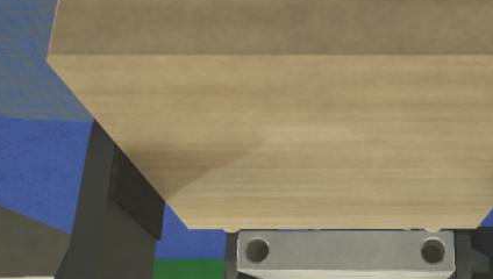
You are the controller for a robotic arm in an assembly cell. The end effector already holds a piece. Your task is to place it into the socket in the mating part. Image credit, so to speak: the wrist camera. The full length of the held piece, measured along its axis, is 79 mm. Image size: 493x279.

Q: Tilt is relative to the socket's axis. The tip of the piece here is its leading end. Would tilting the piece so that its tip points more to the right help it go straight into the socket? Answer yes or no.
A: yes
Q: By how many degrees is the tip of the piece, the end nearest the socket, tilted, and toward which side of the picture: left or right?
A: 6° to the left
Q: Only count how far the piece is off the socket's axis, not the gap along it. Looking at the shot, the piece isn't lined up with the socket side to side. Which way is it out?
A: Left
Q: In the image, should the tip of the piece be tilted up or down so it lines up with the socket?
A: up
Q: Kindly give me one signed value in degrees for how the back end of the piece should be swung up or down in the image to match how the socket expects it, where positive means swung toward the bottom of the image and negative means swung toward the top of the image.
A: +6°
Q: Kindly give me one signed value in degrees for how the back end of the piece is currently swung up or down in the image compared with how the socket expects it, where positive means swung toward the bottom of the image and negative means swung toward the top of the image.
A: -6°
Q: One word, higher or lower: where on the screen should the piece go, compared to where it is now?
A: lower
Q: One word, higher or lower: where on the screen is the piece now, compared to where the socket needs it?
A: higher
